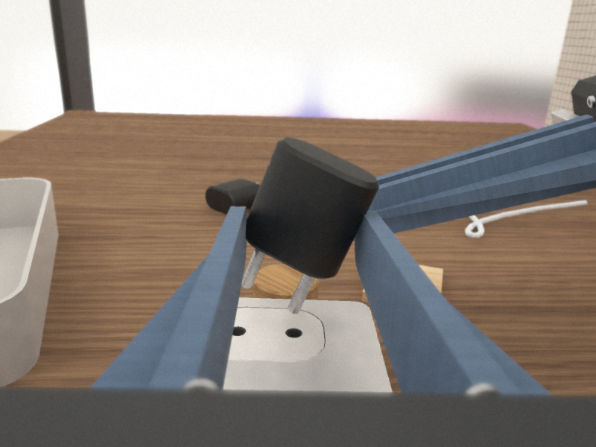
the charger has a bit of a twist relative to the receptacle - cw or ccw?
cw

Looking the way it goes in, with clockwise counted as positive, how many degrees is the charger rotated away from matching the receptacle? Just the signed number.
+18

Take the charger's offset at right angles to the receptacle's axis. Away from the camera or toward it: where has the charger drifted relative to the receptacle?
Away from it

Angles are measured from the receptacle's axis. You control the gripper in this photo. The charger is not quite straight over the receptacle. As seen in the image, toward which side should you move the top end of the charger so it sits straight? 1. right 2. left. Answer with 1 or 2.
2

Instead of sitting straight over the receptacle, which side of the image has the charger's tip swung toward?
Left

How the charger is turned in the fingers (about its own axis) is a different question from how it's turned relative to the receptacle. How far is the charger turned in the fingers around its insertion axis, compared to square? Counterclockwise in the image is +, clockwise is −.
-20°

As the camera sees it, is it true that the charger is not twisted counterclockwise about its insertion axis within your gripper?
Yes

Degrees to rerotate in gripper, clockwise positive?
-20°

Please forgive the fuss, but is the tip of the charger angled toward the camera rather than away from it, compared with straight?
No

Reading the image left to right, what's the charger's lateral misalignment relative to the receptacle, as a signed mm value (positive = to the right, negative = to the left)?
+0.9 mm

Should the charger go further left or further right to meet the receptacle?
left

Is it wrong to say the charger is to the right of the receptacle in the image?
No
